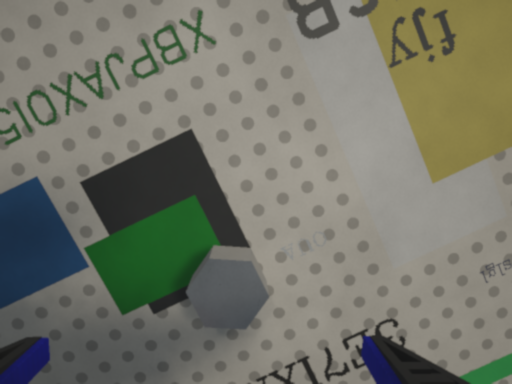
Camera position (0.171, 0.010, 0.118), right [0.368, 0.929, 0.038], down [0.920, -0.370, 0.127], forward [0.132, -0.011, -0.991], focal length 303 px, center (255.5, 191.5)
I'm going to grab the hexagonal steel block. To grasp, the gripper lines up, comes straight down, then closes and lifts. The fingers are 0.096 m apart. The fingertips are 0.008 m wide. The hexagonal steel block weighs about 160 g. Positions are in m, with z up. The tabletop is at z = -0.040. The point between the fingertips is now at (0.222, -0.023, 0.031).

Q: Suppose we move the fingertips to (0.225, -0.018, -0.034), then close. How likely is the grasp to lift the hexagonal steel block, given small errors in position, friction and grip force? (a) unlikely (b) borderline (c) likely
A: b

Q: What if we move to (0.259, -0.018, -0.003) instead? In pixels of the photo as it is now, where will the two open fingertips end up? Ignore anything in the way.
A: (149, 366) and (369, 364)

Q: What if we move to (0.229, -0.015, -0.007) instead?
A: (129, 299) and (349, 299)
